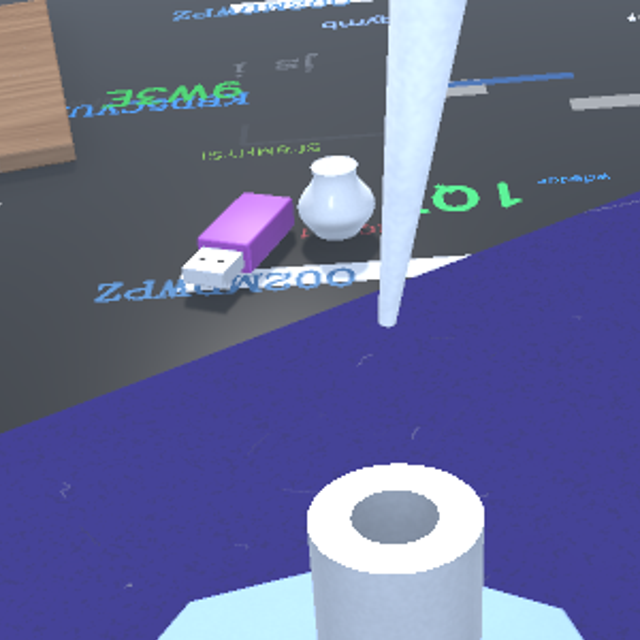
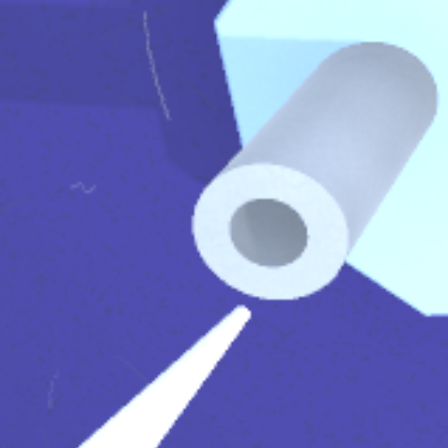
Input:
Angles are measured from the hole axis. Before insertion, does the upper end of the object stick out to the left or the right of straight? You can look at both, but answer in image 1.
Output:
right
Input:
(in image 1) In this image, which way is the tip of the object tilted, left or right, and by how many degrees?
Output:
Left, 7 degrees
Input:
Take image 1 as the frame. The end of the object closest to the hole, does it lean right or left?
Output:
It leans left.
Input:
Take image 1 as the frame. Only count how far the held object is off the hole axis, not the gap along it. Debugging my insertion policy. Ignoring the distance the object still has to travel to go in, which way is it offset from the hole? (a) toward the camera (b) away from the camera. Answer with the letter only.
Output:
b
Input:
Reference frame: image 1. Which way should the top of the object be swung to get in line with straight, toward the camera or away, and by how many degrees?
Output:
Away from the camera, 8°
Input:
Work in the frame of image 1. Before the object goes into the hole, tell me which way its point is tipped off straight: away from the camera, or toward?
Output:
Away
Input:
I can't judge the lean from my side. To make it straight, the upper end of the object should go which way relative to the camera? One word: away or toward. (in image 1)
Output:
away
